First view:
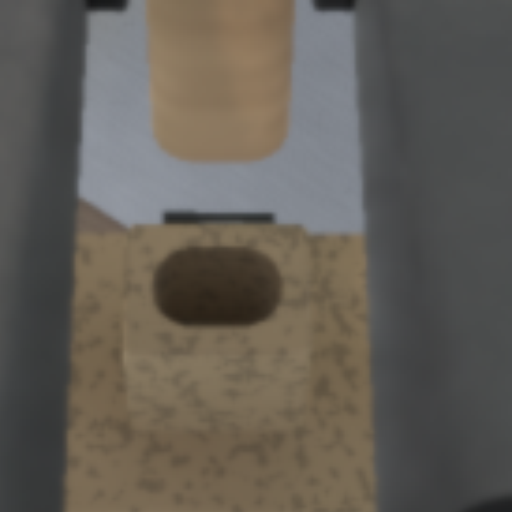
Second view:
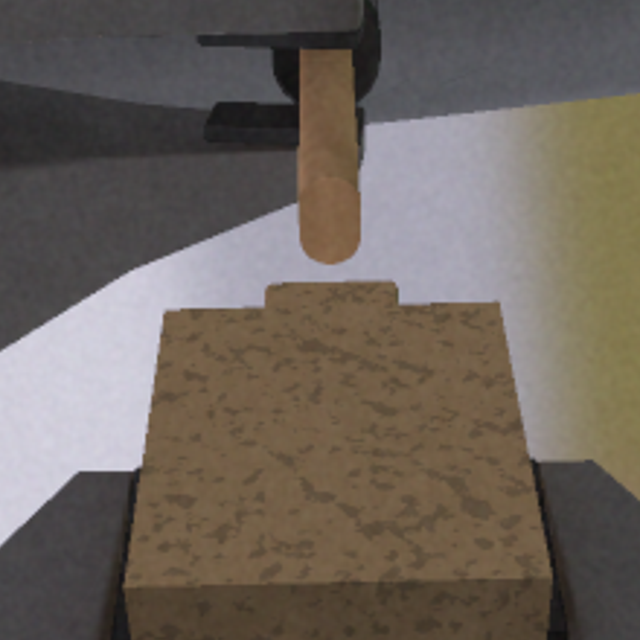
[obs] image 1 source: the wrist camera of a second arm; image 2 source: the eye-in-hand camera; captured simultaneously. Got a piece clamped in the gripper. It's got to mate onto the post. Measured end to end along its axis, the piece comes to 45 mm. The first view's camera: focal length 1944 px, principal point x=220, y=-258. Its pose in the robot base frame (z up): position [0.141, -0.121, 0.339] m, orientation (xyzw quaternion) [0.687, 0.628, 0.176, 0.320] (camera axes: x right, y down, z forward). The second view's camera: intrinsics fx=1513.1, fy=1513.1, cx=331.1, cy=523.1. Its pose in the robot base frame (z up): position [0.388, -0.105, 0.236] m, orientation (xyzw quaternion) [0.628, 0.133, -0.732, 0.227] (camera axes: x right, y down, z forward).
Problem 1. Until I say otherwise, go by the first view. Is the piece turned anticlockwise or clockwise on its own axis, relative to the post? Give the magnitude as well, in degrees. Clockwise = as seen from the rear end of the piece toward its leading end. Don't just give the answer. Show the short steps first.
Across its leading end, its midline runs from x=124, y=286 to x=310, y=286
Matched to the post, that would run from x=124, y=286 to x=310, y=286
So it's rolled about 0°
Answer: 0°
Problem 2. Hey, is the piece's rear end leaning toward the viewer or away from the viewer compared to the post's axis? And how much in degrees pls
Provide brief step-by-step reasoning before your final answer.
Leading end at x=217, y=286
30 mm back along its center line: x=218, y=445
If it were straight, that would be at x=217, y=445
The difference has a component of 0.0 px toward the viewer
At about 11.06 px/mm, that's 0.0 / 11.06 = 0.0 mm
Its rear end leans asin(0.0 / 30) = 0° that way
Answer: 0°
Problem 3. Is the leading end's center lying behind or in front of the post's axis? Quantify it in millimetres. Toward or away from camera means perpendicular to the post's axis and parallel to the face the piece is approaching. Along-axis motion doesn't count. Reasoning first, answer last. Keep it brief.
The first view: leading end at x=217, y=286, post at x=220, y=123
The second view: leading end at x=332, y=354, post at x=329, y=221
Let g be the gap along the axis, d the offset away from the first view's camera, and s the offset to the right in the first view
s ≈ -0.2 mm
In the first view it looks 12.3 mm out along the axis: 0.52 g - 0.85 d = 12.3
In the second view it looks 0.0 mm across the axis (right is positive): 1.0 d = 0.0
Solving: g = 23.7 mm, d = 0.0 mm
Answer: 0.0 mm
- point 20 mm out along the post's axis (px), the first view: x=220, y=264
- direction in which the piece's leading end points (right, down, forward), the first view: [0.00, -0.68, -0.74]
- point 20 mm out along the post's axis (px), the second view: x=332, y=329
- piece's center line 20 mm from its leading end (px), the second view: x=336, y=497
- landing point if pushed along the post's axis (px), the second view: x=329, y=223
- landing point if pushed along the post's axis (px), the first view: x=216, y=123
